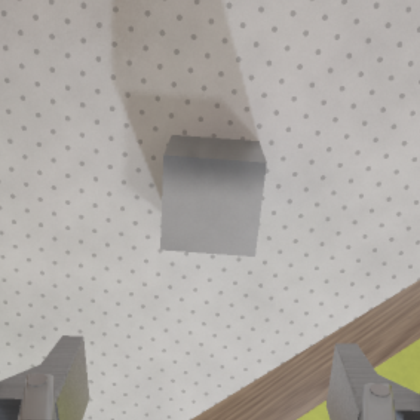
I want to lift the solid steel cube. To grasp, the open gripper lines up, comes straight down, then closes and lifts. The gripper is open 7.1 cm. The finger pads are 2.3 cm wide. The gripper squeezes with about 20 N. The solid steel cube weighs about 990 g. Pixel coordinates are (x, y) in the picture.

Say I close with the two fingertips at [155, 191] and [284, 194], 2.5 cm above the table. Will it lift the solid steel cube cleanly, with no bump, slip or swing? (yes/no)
yes
